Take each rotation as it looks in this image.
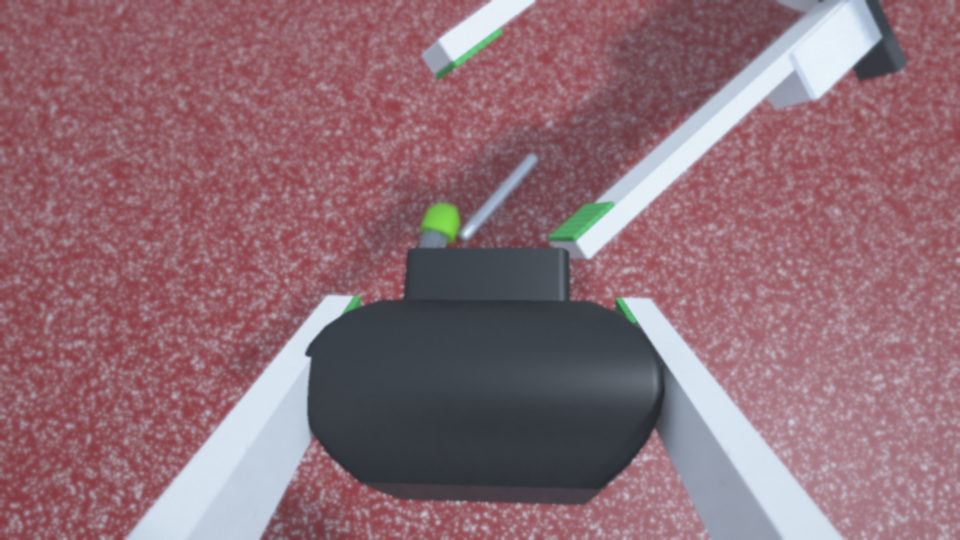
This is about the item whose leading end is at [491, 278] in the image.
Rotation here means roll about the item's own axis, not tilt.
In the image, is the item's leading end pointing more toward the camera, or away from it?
away

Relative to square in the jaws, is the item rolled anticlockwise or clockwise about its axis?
anticlockwise
